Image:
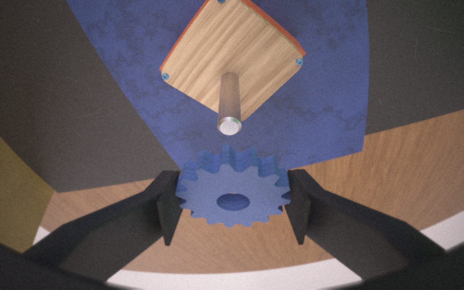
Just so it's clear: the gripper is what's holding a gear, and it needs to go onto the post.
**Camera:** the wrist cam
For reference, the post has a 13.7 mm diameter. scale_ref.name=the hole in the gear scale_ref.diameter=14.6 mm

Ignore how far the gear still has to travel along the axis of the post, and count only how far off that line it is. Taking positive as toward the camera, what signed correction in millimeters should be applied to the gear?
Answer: +3 mm

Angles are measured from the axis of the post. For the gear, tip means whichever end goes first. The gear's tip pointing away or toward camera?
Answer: away

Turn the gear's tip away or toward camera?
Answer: toward

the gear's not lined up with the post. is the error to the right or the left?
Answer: to the right
